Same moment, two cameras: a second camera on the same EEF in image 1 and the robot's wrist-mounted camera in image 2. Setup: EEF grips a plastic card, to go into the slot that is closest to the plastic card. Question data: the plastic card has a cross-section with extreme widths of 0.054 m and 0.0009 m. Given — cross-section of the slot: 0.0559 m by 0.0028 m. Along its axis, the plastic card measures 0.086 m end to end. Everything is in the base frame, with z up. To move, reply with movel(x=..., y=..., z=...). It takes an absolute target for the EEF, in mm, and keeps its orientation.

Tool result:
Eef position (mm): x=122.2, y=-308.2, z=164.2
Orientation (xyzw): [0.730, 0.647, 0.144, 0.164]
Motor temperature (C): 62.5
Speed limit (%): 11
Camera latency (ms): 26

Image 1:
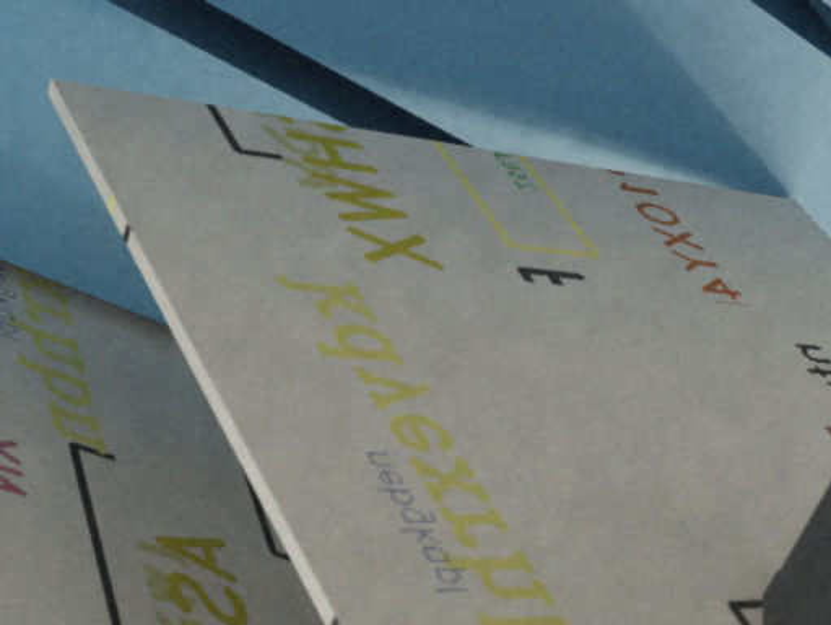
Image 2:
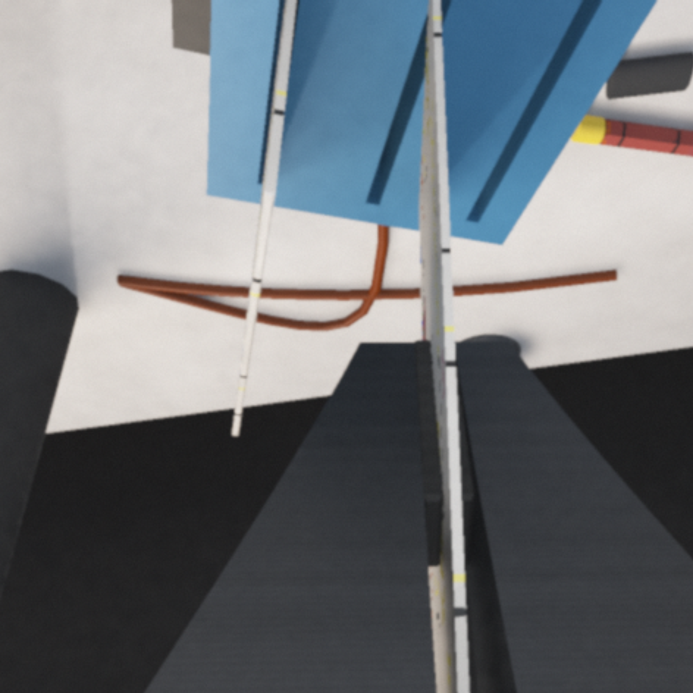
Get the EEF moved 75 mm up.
movel(x=122.2, y=-308.2, z=239.2)
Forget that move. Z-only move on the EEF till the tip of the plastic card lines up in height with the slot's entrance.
movel(x=122.2, y=-308.2, z=160.6)
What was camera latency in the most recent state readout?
26 ms
